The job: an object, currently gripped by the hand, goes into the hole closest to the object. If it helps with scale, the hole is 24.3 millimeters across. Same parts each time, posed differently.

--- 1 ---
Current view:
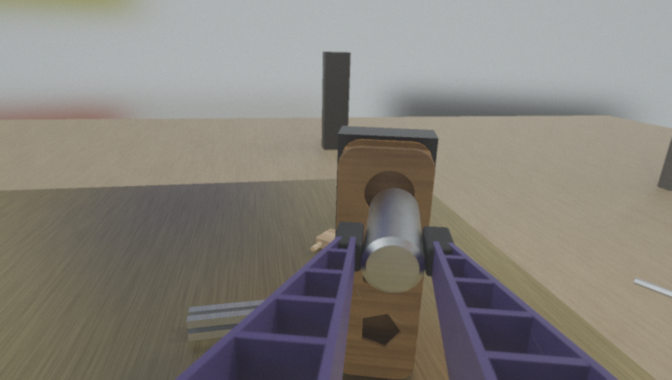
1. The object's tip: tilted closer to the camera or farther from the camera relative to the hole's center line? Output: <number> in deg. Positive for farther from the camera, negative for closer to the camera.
-1.2
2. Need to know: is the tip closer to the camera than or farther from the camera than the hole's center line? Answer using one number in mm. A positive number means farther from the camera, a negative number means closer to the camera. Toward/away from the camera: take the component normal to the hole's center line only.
0.4

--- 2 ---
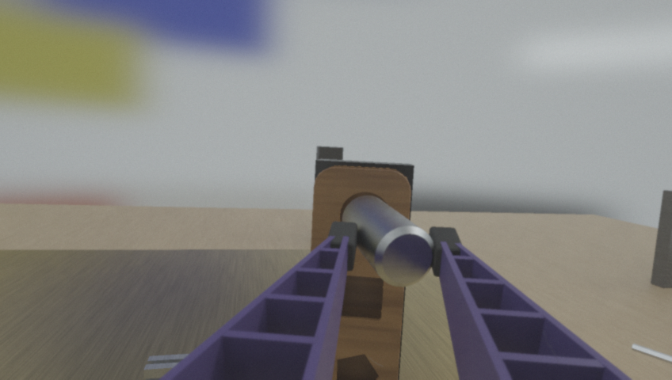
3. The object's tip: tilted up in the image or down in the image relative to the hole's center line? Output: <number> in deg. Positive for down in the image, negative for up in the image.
-6.1
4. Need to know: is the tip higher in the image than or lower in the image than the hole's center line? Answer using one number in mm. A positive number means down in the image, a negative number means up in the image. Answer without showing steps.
-1.9

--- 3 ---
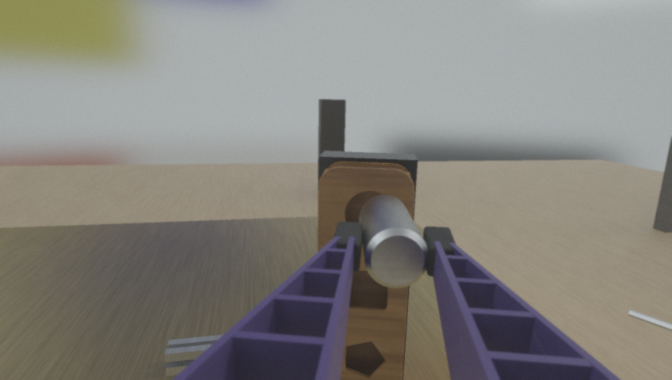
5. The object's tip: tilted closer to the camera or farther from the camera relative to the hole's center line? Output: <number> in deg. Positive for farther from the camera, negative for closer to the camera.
0.2
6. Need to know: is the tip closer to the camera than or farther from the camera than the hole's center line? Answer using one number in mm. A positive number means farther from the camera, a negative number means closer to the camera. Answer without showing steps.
-3.7

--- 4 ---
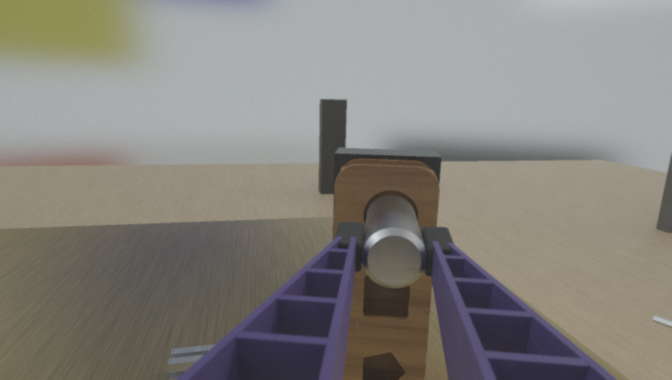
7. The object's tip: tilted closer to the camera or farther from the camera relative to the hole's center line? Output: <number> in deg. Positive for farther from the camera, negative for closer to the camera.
0.0
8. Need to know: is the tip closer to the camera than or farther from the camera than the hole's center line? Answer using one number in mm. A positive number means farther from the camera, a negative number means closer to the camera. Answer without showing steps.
0.0

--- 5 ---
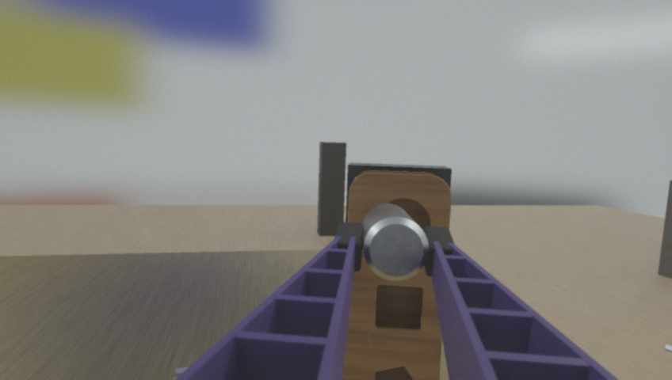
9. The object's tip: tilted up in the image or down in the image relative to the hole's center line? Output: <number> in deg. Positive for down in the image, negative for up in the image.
3.0
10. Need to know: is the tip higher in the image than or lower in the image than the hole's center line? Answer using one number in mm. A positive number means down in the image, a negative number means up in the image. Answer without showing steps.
0.3

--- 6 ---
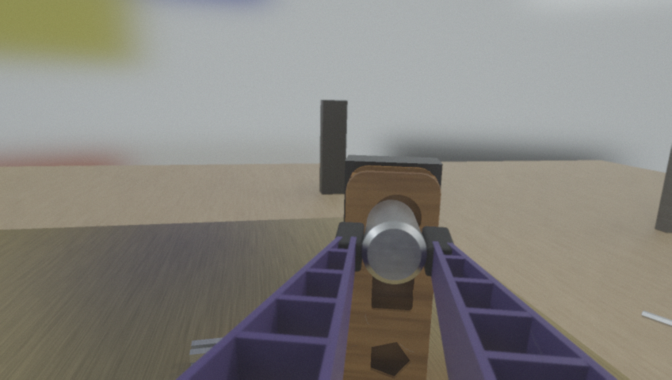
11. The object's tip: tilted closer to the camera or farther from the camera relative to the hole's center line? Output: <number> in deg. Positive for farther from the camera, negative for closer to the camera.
5.4
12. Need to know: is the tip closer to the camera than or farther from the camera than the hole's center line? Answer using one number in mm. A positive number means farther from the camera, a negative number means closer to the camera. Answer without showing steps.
-4.0

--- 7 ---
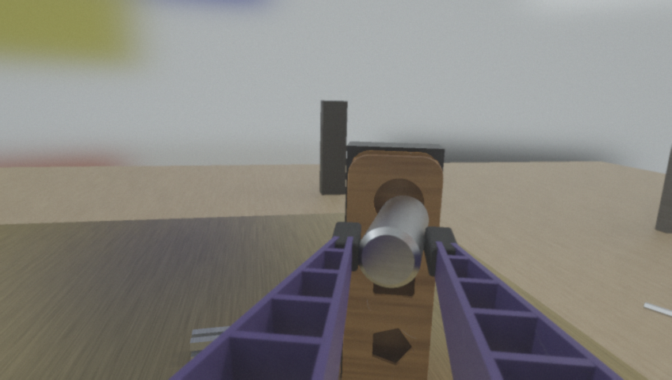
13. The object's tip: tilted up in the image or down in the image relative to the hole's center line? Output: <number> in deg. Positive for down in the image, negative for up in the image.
0.0
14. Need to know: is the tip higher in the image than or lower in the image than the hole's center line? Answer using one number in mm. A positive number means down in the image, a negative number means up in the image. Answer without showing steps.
1.7
